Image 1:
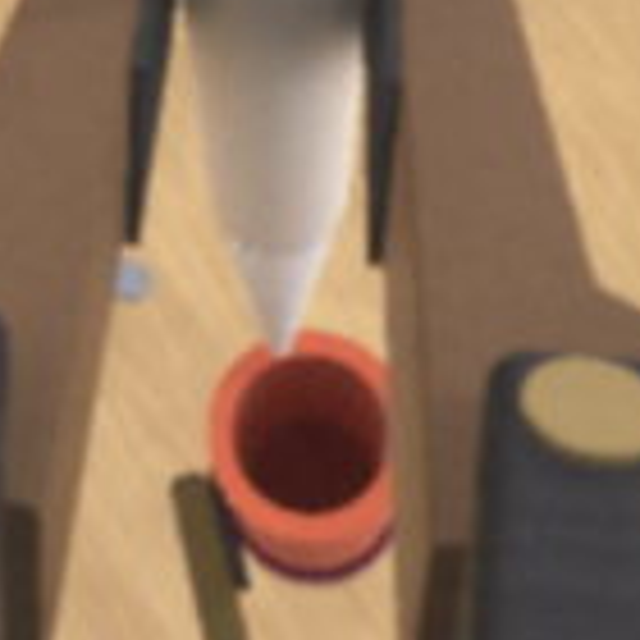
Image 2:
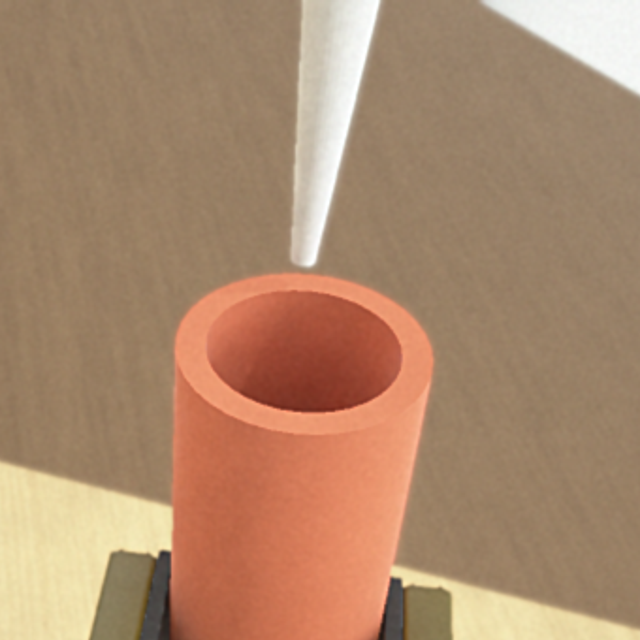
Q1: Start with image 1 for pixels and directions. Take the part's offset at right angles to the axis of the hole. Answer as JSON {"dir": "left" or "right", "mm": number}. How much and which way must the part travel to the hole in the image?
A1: {"dir": "right", "mm": 2.9}
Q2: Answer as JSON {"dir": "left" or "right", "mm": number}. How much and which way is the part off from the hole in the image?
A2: {"dir": "left", "mm": 2.9}
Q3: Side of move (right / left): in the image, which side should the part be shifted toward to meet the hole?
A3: Right
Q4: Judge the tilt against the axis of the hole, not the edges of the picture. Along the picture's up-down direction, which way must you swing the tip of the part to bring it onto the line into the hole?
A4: Upward
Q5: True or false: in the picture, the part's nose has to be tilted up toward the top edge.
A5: True
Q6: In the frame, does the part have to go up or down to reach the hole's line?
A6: It has to go down in the frame.
